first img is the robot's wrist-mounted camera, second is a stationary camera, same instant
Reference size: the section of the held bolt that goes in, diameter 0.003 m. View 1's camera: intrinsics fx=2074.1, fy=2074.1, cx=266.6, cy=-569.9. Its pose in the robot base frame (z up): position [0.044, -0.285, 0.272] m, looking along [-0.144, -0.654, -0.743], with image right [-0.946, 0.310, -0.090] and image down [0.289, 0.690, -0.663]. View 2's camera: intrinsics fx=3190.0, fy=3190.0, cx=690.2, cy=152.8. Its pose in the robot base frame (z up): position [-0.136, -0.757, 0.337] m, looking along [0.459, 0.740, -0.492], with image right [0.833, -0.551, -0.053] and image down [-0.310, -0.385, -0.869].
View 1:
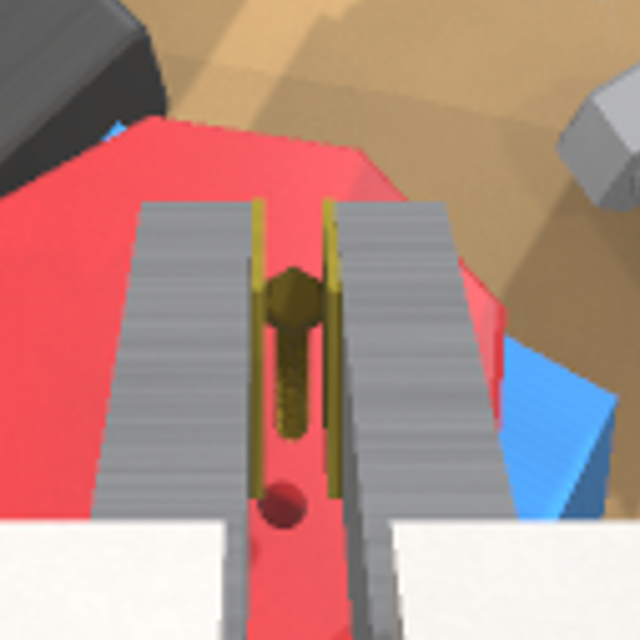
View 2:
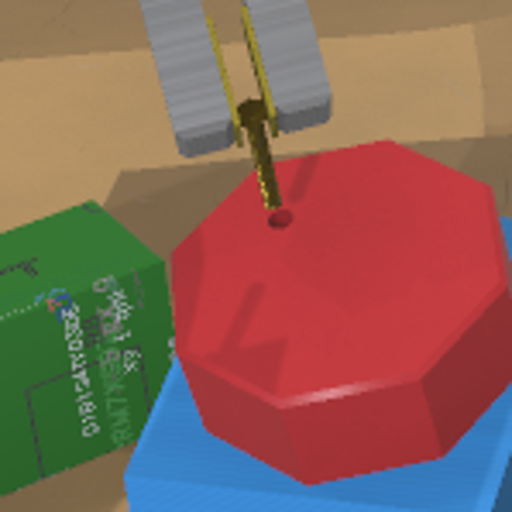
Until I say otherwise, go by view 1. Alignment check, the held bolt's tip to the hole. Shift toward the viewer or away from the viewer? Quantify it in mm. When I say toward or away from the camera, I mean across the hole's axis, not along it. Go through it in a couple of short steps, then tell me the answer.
View 1: tip at [291, 425], hole at [282, 505]
View 2: tip at [273, 204], hole at [280, 219]
Let g be the gap along the axis, d the offset away from view 1's camera, and s the offset to the right in view 1
s ≈ -0.1 mm
In view 1 it looks 6.2 mm out along the axis: 0.5 g + 0.87 d = 6.2
In view 2 it looks 2.7 mm out along the axis: 0.7 g - 0.7 d + 0.11 s = 2.7
Solving: g = 7.0 mm, d = 3.1 mm
Answer: toward, 3.1 mm
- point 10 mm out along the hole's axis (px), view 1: [290, 440]
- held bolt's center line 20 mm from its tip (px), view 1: [293, 299]
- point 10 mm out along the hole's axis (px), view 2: [267, 177]
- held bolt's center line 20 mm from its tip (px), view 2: [251, 111]
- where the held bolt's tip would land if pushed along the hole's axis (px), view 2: [282, 233]
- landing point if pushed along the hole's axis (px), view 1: [286, 470]
